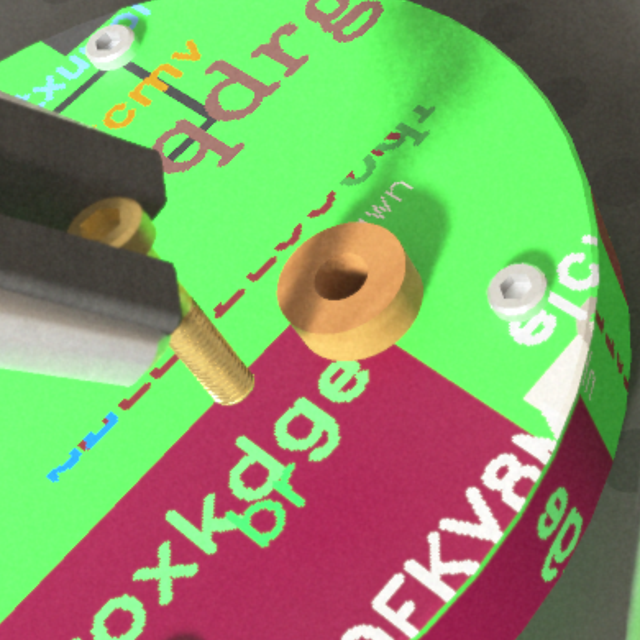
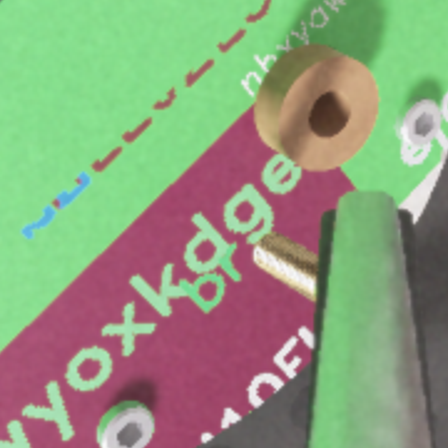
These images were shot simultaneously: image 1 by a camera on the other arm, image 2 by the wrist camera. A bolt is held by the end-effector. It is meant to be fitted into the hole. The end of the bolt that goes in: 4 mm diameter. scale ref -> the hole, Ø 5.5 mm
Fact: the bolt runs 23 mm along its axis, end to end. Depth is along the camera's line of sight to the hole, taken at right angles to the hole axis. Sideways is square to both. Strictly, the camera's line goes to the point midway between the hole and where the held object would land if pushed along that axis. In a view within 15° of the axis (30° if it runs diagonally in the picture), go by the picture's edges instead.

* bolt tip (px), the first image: (234, 387)
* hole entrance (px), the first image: (341, 276)
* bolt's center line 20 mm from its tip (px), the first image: (119, 246)
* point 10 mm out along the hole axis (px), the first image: (300, 217)
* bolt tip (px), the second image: (269, 249)
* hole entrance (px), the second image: (330, 114)
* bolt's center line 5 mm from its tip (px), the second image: (293, 264)
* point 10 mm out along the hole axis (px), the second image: (384, 145)
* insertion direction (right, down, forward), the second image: [-0.58, -0.24, 0.77]
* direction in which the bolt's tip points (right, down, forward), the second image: [-0.58, -0.14, 0.80]
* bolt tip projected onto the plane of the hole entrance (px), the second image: (249, 233)
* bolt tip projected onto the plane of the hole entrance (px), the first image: (254, 408)
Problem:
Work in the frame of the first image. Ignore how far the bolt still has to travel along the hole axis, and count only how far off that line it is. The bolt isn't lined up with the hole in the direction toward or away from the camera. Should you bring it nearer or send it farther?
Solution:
Farther
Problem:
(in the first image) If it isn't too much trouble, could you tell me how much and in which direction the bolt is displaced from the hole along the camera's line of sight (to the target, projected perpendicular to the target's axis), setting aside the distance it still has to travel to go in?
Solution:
6.7 mm toward the camera
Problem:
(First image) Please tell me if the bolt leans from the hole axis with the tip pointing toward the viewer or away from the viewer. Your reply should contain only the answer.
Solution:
toward
